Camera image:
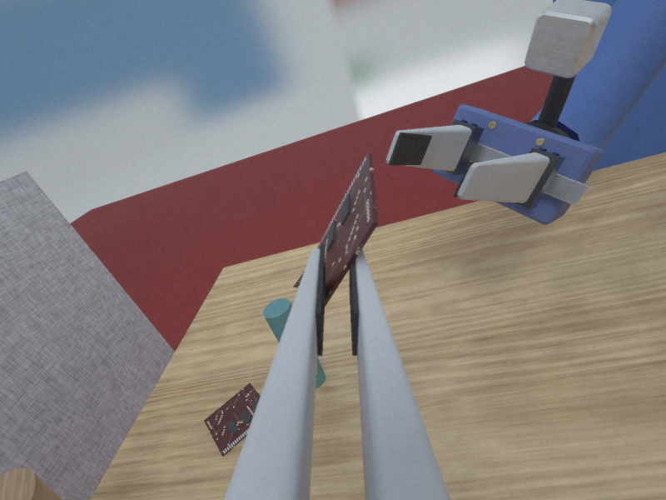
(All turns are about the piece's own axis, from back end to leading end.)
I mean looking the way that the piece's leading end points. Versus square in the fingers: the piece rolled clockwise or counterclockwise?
clockwise
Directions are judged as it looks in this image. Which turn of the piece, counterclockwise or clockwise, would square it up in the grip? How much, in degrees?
counterclockwise, 25°
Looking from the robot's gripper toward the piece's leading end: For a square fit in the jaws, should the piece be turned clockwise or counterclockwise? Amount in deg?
counterclockwise, 25°
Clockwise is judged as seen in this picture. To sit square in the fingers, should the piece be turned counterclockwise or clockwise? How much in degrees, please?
counterclockwise, 25°
